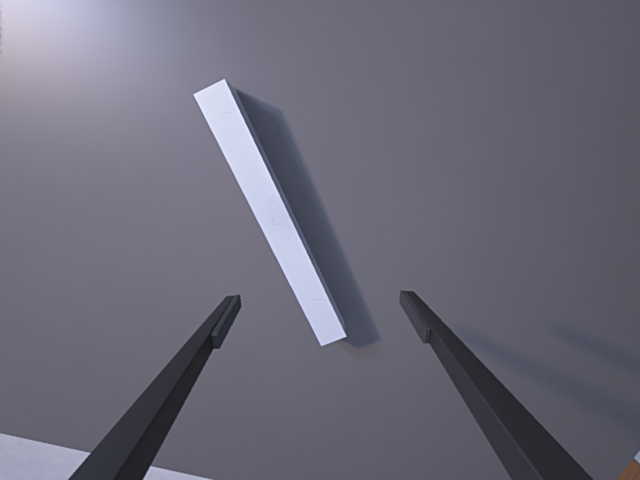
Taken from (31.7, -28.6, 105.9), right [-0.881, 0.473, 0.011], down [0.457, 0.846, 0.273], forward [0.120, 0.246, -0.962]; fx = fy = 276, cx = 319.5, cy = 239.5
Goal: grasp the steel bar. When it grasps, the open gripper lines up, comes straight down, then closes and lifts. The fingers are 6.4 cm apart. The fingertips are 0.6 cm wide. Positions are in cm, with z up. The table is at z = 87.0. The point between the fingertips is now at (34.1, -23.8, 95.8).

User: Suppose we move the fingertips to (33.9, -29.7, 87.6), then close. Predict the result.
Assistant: It swings in the fingers, since they grip too far from its center of mass.

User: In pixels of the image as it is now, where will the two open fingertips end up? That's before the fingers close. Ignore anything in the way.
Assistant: (227, 163) and (327, 160)
